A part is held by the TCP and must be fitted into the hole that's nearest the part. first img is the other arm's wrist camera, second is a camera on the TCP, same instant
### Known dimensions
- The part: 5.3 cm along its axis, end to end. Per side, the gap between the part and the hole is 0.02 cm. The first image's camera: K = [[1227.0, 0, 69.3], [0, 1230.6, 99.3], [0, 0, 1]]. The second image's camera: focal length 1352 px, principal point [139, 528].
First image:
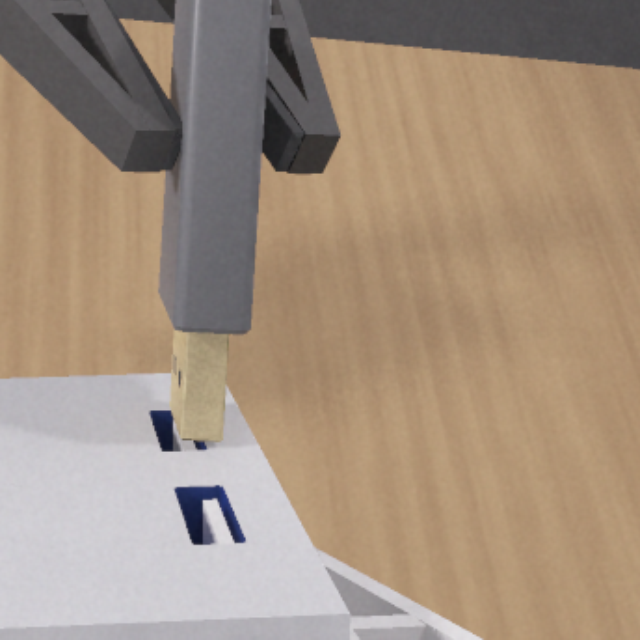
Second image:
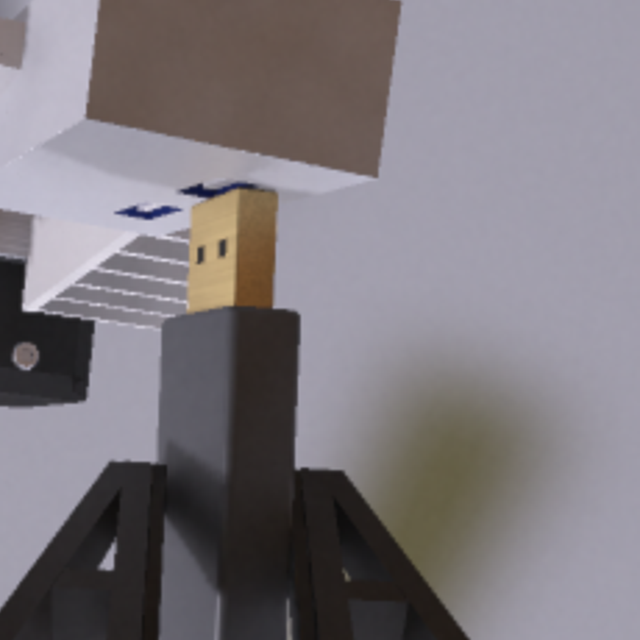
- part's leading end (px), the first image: [194, 424]
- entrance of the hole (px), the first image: [176, 429]
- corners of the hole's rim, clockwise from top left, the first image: [148, 410], [190, 409], [207, 450], [161, 451]
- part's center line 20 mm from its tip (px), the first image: [205, 241]
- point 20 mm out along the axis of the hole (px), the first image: [175, 248]
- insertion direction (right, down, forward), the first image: [0.02, 1.00, 0.09]
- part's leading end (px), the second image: [233, 198]
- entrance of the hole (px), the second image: [216, 189]
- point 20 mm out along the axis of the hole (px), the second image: [192, 382]
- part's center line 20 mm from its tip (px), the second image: [225, 391]
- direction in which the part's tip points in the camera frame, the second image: [0.04, -1.00, -0.06]
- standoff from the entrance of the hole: 1 mm
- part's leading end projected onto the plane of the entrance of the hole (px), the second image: [234, 192]
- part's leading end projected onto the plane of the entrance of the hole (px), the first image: [194, 429]
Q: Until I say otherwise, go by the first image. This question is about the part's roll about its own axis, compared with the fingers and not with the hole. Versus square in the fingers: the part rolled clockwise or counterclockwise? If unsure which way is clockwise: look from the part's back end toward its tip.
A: clockwise
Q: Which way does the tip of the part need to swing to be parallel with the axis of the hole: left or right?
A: right
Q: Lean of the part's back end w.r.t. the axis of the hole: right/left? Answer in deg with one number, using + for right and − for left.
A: +4
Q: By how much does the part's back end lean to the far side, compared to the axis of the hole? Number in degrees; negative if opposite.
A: +3
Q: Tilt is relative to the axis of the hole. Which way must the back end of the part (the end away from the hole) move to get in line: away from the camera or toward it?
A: Toward it
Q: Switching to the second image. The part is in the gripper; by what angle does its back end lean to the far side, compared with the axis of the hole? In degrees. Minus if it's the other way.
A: -1
